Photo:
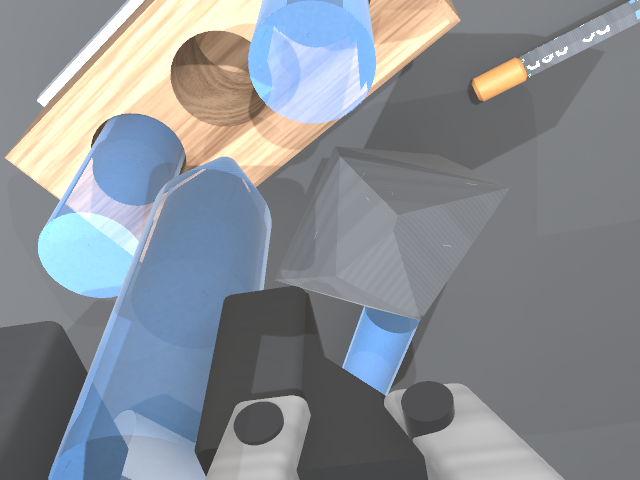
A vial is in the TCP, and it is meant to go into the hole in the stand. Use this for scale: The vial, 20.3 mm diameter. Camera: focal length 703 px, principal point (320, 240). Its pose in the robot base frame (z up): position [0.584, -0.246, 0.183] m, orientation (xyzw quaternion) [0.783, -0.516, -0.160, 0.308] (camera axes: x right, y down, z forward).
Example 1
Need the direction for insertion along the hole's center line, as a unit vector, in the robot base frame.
[-0.05, -0.11, -0.99]
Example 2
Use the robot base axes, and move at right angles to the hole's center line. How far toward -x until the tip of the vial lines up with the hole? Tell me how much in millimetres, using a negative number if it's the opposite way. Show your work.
Move to the right ≈ -5.7 mm, along [0.10, -0.99, 0.11]
Move away from the viewer ≈ -4.4 mm, along [-0.99, -0.10, 0.06]
x: -5.7 × 0.1 + -4.4 × -0.99 = 3.8 mm
Answer: -3.8
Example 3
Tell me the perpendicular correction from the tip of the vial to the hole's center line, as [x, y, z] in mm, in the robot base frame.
[3.8, 6.1, -0.9]
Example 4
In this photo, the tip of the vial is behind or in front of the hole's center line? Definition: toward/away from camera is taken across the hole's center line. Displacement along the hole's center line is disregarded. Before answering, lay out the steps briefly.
Tip at (225, 168), hole at (221, 80)
Gap along the axis ≈ 28.4 mm
Pushed straight in, it lands at (241, 105)
Its miss has a component of 18.1 px away from the viewer
Scale that way ≈ 4.13 px/mm
Offset = 18.1 / 4.13 = 4.4 mm
Answer: behind
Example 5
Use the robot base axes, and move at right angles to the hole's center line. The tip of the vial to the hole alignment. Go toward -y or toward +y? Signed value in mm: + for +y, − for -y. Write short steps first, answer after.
Move to the right ≈ -5.7 mm, along [0.10, -0.99, 0.11]
Move away from the viewer ≈ -4.4 mm, along [-0.99, -0.10, 0.06]
y: -5.7 × -0.99 + -4.4 × -0.1 = 6.1 mm
Answer: 6.1
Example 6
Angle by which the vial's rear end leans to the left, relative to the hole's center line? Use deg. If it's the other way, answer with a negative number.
0
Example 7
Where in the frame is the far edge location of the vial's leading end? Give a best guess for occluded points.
(222, 178)
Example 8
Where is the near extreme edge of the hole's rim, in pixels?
(234, 33)
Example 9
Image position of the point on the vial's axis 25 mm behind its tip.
(206, 243)
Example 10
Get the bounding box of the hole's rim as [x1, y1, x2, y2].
[170, 30, 271, 126]
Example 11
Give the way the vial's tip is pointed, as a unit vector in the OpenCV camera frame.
[0.01, -0.58, 0.82]
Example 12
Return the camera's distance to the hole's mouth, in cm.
16.0 cm
